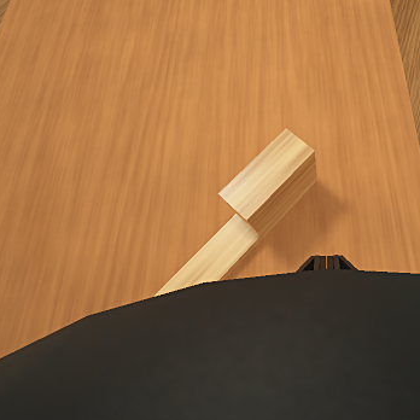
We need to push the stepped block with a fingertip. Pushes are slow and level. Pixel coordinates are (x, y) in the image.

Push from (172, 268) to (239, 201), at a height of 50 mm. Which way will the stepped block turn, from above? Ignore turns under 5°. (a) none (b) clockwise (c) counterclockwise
a
